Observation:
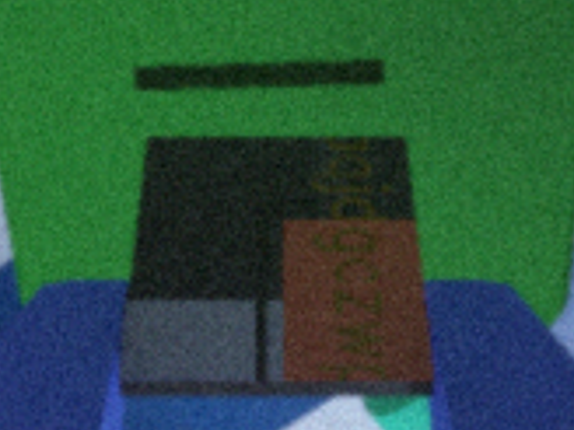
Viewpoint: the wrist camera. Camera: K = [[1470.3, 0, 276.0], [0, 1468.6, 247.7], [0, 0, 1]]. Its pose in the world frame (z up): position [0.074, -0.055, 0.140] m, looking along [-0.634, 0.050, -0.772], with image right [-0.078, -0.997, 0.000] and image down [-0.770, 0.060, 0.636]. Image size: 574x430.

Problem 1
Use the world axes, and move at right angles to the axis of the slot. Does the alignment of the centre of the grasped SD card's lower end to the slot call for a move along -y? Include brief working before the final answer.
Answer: Move right ≈ -1.7 mm, along [-0.09, -1.00, 0.00]
Move farther from the camera ≈ -0.3 mm, along [-1.00, 0.09, 0.00]
y: -1.7 × -1.0 + -0.3 × 0.09 = 1.7 mm
Final answer: no

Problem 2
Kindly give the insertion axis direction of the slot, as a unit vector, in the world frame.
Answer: [0.00, 0.00, -1.00]

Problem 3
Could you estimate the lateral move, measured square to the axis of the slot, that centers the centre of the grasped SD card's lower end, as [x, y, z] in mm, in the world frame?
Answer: [0.5, 1.7, 0.0]

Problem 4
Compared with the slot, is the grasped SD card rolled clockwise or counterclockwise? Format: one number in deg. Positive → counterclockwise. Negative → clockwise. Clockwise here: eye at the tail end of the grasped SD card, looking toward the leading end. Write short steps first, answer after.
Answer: Across its leading end, its midline runs from x=147, y=144 to x=405, y=144
Matched to the slot, that would run from x=147, y=148 to x=405, y=141
So it's rolled about 2° clockwise
Final answer: -2

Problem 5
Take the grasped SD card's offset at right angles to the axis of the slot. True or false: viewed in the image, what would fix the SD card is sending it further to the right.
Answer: False

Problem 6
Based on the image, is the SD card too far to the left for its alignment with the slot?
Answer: No

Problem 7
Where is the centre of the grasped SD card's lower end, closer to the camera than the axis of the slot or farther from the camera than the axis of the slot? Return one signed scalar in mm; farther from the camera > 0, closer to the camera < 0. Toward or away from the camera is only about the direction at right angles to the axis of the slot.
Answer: 0.3

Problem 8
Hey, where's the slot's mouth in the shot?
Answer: x=259, y=75

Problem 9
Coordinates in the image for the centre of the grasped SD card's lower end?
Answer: x=276, y=144

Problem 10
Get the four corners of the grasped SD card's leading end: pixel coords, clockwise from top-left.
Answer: x=146, y=135, x=406, y=135, x=404, y=154, x=148, y=154

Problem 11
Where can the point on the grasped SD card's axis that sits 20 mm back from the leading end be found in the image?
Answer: x=276, y=285

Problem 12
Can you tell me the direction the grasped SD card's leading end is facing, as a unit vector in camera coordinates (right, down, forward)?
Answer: [0.00, -0.64, 0.77]

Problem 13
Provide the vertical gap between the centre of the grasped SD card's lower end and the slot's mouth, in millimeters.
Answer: 11.3

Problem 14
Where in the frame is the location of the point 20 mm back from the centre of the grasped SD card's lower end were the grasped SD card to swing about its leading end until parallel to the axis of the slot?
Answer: x=276, y=285

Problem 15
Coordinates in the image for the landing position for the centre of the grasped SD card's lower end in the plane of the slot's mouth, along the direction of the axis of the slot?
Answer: x=276, y=78

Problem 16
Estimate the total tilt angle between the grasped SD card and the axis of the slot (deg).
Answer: 0
